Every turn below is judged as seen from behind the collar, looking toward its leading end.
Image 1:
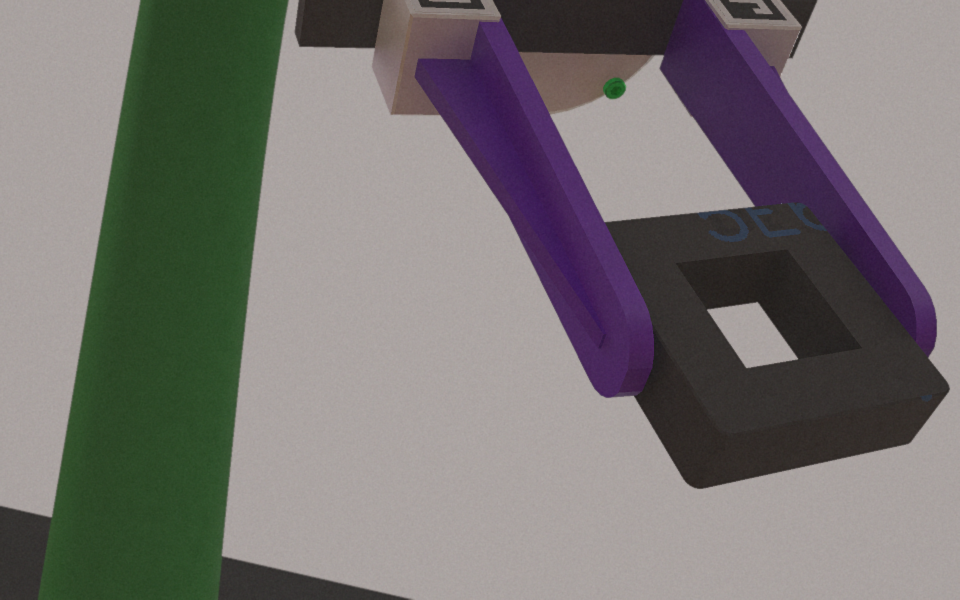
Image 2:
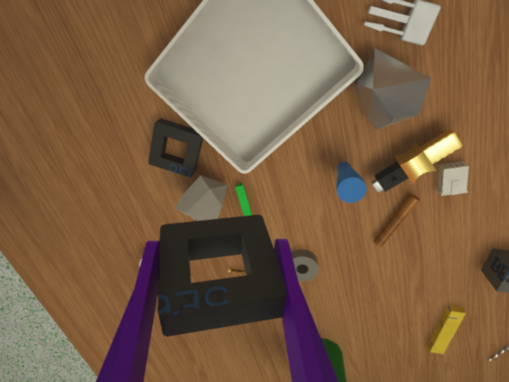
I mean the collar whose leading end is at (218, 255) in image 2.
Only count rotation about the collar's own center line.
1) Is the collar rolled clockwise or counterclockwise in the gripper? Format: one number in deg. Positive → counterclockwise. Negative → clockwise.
-7

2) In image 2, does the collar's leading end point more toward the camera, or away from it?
toward
